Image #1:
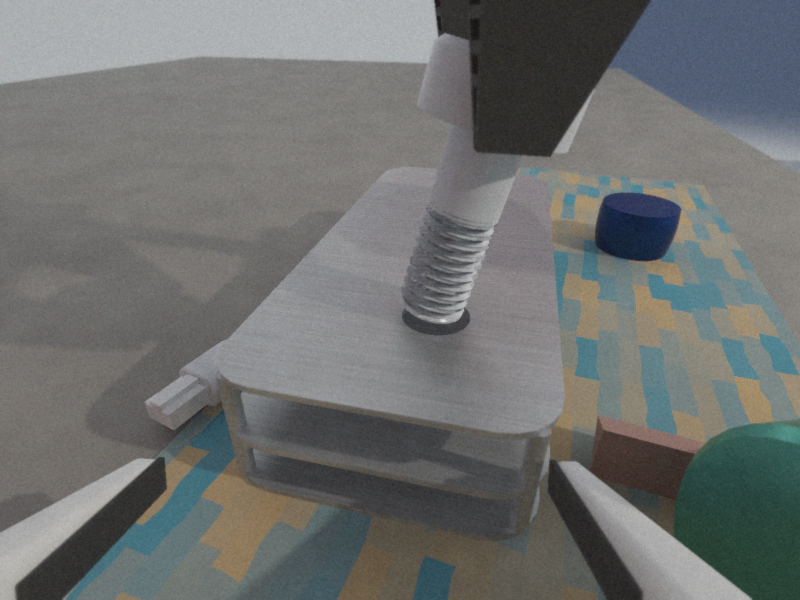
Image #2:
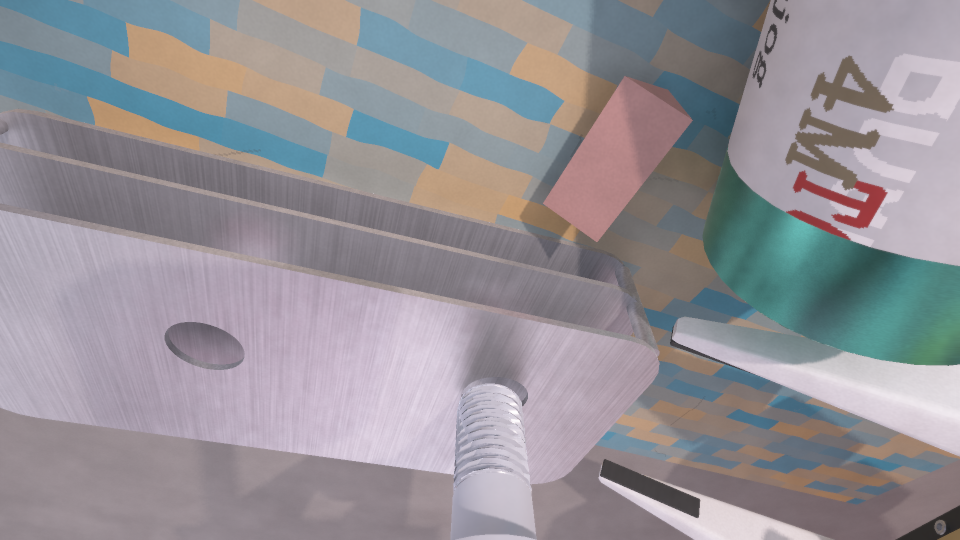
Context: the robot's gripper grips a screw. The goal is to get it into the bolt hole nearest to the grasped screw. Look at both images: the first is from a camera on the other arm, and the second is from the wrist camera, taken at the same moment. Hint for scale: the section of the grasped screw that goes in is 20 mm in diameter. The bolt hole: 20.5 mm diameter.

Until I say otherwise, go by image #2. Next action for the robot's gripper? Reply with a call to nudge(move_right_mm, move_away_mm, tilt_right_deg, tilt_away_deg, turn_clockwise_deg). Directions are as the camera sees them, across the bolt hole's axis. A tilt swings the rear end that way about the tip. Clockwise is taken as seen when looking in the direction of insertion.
nudge(1.6, -1.6, 0, 14, 0)
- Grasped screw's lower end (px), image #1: (430, 306)
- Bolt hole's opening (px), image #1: (435, 315)
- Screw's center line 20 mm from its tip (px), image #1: (450, 246)
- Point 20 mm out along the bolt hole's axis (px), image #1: (439, 254)
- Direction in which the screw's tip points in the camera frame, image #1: [-0.25, 0.83, 0.49]
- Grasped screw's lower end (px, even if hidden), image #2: (489, 406)
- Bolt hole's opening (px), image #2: (494, 396)
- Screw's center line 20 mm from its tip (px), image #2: (491, 460)
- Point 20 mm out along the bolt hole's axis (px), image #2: (496, 459)
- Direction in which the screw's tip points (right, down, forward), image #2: [0.00, -0.46, 0.89]
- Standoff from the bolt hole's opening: 2 mm
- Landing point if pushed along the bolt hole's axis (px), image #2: (489, 399)
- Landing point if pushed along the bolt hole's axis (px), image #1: (430, 312)
